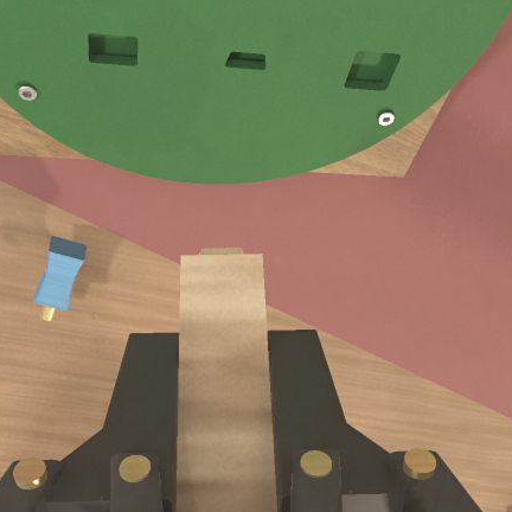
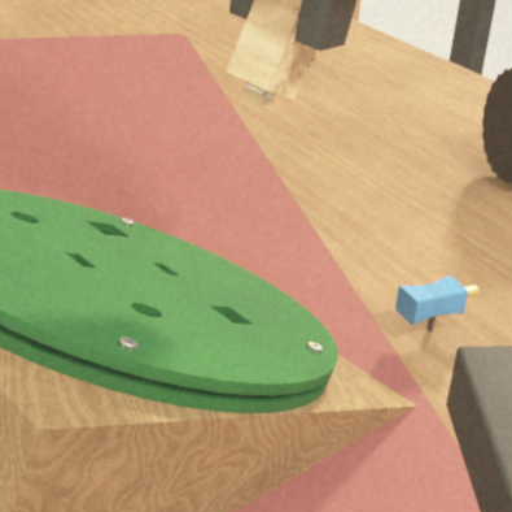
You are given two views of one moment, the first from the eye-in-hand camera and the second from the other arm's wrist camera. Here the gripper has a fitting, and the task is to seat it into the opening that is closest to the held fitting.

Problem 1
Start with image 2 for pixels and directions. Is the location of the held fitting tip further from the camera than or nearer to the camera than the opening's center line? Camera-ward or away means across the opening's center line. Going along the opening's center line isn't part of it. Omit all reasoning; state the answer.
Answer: nearer

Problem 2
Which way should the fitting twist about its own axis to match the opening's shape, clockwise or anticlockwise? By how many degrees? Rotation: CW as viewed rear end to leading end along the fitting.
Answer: 8° clockwise

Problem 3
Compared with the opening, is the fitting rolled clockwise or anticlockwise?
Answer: anticlockwise

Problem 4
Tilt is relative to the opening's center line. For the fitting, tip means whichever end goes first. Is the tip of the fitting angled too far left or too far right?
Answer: Too far left

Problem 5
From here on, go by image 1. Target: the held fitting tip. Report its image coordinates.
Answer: (221, 253)

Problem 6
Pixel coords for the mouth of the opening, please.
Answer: (246, 61)

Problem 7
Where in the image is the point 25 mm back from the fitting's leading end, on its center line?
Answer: (223, 363)

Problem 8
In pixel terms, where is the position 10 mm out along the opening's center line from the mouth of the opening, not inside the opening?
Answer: (249, 88)

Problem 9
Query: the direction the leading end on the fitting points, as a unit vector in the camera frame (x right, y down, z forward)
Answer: [-0.03, -0.86, 0.50]

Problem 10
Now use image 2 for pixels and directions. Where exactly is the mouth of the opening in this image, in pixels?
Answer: (165, 268)

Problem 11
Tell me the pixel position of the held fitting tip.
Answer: (253, 102)

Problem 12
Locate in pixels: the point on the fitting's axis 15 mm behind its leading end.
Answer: (273, 53)

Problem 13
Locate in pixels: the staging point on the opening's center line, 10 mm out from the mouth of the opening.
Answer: (175, 239)

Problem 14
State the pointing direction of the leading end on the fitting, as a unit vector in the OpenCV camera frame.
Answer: [-0.38, 0.88, 0.29]

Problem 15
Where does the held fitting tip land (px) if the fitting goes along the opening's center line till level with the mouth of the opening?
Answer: (188, 281)

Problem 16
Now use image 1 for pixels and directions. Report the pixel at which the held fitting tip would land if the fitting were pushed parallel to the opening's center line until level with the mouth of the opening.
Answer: (208, 65)
